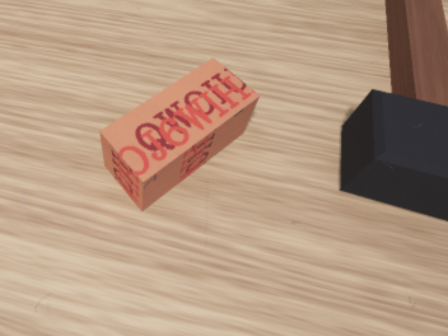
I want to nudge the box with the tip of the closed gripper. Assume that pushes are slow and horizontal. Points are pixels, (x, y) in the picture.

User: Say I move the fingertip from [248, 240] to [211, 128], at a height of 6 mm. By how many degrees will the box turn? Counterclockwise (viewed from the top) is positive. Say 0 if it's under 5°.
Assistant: 28
